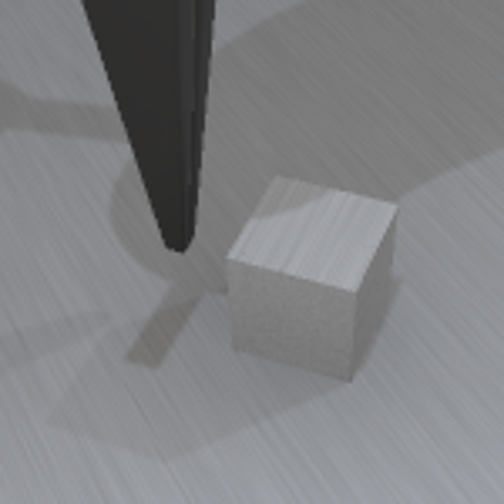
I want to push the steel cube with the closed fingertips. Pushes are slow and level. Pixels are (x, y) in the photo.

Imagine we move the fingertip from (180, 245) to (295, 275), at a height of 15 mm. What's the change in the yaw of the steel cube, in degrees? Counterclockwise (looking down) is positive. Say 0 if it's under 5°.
0
